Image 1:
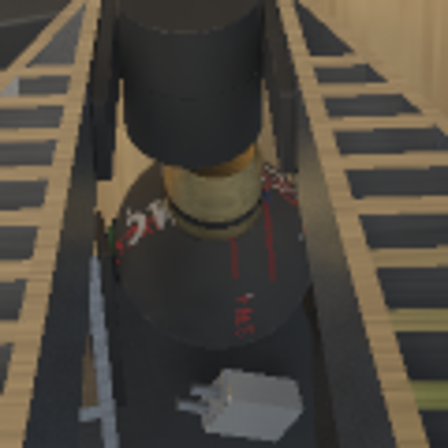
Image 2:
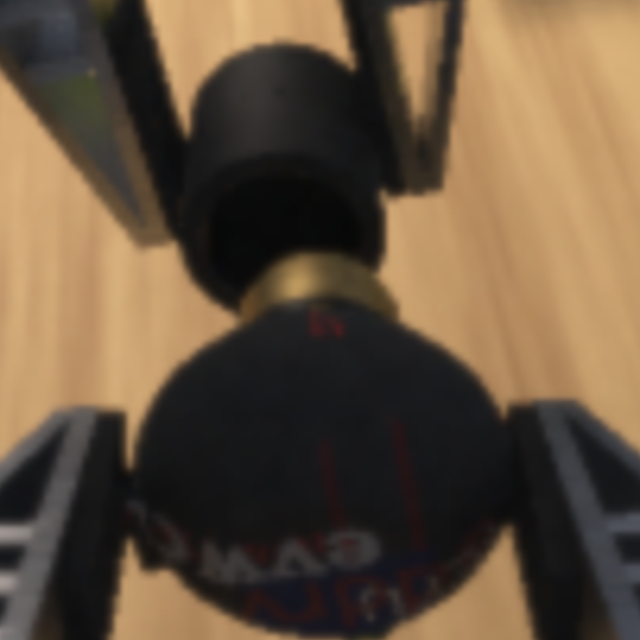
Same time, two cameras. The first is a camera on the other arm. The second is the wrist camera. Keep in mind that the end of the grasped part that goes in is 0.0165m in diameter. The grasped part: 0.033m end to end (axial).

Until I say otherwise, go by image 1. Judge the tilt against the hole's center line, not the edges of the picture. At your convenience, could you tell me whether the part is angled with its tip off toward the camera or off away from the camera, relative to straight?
Toward

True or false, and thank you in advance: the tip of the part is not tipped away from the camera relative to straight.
True

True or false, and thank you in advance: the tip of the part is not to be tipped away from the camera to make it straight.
False

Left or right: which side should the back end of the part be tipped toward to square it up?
Right

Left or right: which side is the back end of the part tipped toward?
Left

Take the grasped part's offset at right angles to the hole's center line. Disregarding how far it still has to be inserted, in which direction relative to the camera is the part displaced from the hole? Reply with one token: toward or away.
away

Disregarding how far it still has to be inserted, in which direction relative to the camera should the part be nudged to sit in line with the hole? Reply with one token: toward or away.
toward

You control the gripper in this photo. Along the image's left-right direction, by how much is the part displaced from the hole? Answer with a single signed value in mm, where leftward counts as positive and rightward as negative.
-3 mm

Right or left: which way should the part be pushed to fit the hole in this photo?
It should be pushed to the left.
